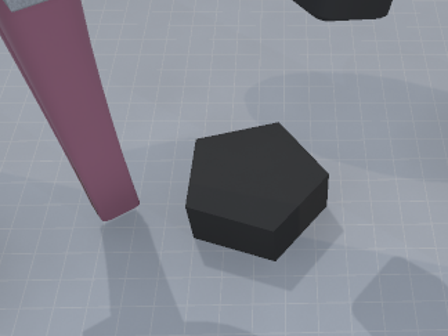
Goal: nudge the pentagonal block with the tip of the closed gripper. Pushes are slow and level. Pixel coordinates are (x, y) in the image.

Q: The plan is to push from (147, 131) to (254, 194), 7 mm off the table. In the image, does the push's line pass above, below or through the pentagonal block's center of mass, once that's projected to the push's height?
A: Through it

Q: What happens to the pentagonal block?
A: It slides along with almost no turn.
